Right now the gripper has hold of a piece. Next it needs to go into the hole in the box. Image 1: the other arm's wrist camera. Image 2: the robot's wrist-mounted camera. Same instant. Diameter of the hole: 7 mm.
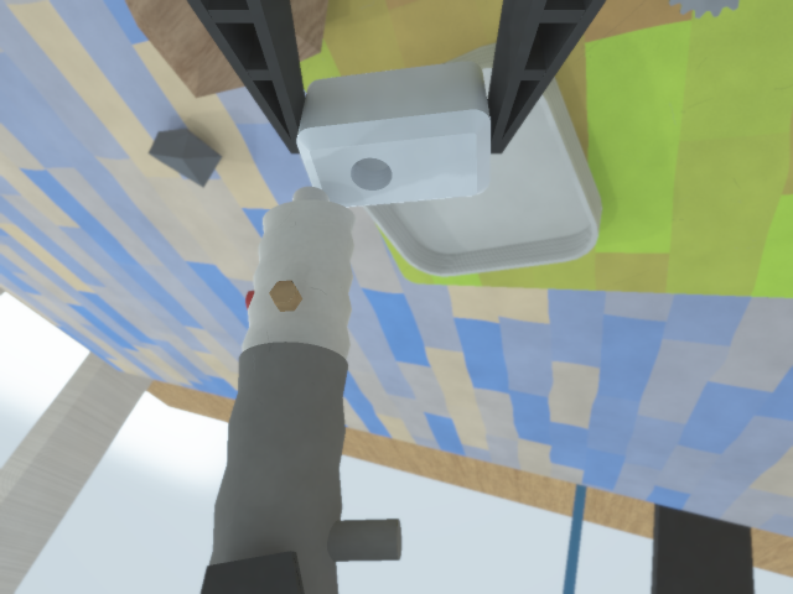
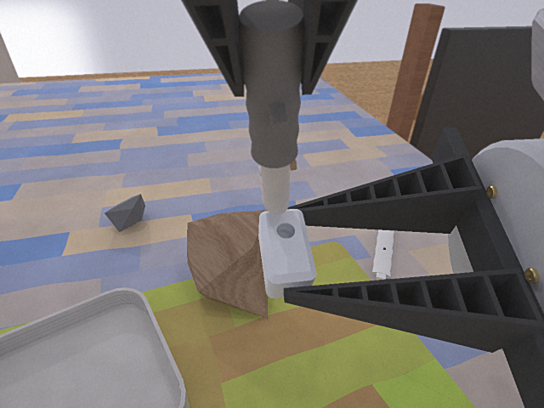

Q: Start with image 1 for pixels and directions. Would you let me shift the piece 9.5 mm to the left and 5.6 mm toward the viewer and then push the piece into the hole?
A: Not yet. That move goes the wrong way. Swing the piece's back end 2 deg to the left and 4 deg toward the viewer, pivoting on its leading end. Move the piece 9.5 mm to the right and 5.6 mm toward the viewer. Then guide it straight in.
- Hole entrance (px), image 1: (371, 174)
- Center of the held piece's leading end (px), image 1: (311, 198)
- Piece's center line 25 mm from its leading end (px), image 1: (298, 328)
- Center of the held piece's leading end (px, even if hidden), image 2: (275, 205)
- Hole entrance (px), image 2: (285, 230)
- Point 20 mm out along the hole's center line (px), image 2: (291, 198)
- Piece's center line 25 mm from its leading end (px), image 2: (274, 162)
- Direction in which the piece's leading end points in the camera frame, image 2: [0.02, 0.57, 0.82]
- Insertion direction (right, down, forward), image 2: [-0.06, 0.60, 0.80]
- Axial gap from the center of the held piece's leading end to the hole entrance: 1.7 mm
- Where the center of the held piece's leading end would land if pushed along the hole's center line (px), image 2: (275, 208)
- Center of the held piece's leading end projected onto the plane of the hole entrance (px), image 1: (312, 191)
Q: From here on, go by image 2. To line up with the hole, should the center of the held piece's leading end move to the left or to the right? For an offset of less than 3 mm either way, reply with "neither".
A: Right
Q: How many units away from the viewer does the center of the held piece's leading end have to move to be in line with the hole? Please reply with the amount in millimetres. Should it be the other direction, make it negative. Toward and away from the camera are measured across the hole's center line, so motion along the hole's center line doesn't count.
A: -9.8
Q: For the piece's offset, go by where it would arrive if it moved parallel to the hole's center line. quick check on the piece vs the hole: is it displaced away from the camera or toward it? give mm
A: away from the camera, 9.8 mm
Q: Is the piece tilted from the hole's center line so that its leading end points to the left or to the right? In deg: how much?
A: 4 deg right
